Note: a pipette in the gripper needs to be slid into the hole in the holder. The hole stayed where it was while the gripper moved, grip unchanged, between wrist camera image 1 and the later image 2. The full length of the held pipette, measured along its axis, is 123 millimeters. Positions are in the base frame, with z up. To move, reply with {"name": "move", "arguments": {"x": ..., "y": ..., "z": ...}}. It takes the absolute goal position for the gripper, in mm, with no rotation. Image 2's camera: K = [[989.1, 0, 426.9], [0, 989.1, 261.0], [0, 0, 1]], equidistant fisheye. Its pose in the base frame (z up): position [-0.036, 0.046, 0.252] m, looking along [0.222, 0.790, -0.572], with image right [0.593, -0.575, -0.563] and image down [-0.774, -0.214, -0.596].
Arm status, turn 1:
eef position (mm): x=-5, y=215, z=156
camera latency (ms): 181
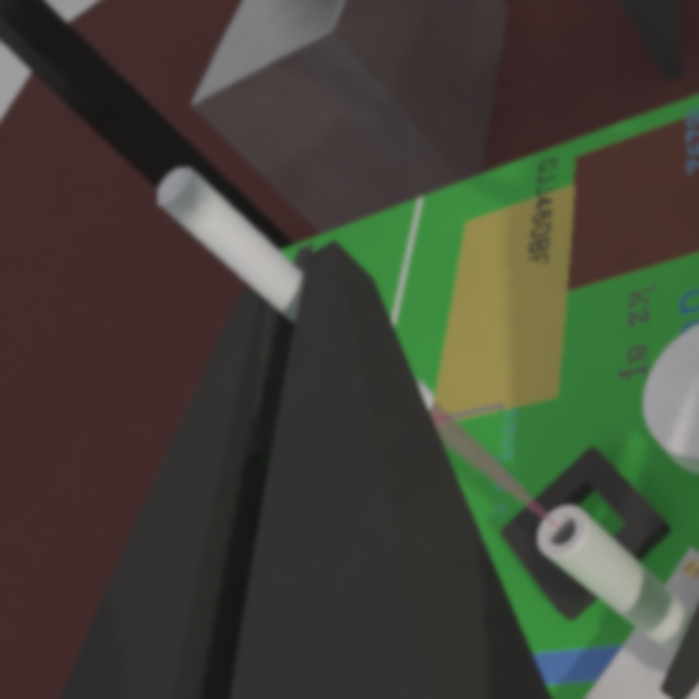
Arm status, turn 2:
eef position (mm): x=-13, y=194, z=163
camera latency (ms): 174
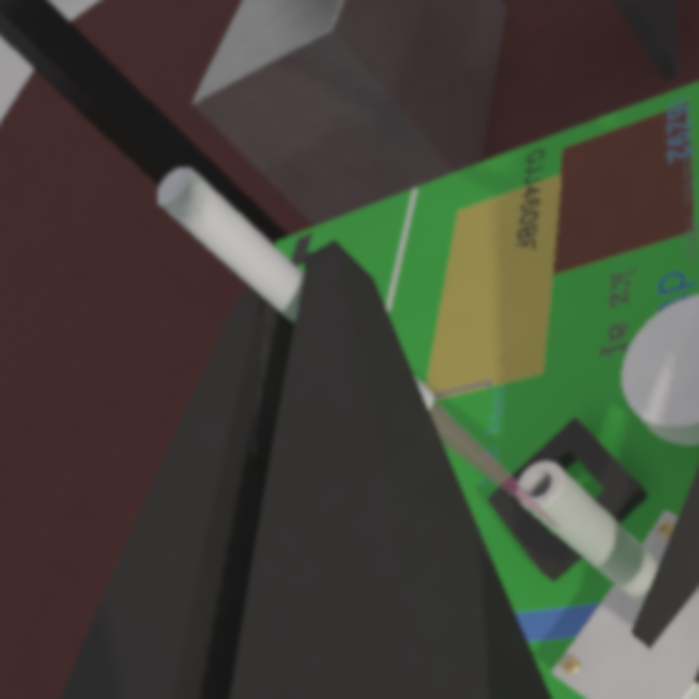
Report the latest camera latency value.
174 ms
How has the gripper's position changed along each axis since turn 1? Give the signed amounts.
x=-8, y=-21, z=7
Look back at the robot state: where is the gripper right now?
x=-13, y=194, z=163
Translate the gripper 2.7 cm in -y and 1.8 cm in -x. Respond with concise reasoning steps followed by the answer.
Now at x=-13, y=194, z=163
Move by x=-18, y=-27, z=0
x: -13 - 18 = -31
y: 194 - 27 = 167
z: 163 + 0 = 163
Final answer: {"name": "move", "arguments": {"x": -31, "y": 167, "z": 163}}
